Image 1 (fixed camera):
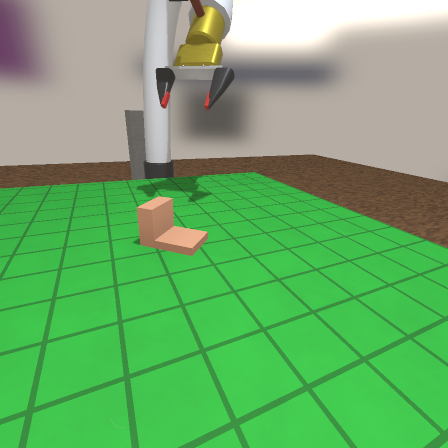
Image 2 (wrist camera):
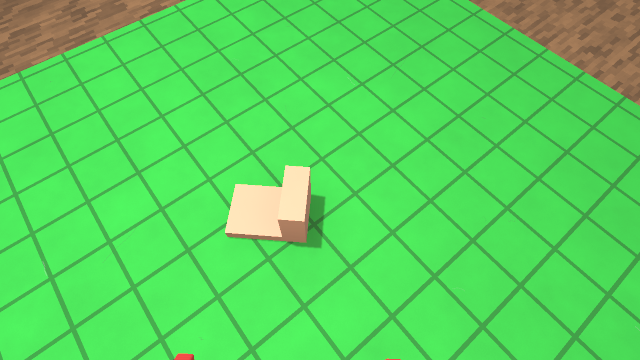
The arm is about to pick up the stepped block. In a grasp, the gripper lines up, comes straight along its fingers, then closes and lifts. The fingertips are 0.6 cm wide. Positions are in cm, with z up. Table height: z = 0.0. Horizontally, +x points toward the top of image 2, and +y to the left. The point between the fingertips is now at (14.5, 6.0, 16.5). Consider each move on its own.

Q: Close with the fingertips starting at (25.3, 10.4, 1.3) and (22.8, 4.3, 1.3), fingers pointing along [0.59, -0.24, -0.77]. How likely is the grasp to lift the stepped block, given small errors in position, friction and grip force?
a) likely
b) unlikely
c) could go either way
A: b

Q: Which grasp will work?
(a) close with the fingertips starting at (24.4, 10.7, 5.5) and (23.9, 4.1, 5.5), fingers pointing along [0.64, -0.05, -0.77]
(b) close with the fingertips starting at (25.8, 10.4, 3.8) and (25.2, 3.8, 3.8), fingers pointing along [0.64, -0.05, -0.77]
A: (b)

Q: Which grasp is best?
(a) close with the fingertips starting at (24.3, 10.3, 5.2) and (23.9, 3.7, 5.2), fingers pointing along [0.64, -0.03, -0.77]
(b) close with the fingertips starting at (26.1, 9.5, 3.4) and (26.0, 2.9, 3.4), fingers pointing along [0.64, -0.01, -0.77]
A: (b)

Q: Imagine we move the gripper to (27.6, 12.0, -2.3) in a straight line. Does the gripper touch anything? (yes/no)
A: yes

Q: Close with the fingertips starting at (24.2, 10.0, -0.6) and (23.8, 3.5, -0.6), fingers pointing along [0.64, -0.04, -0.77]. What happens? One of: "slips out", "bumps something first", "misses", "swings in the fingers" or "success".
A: bumps something first

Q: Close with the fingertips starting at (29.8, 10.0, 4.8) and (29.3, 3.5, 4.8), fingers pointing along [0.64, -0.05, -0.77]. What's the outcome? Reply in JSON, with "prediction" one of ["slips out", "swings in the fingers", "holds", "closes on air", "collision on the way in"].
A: {"prediction": "holds"}
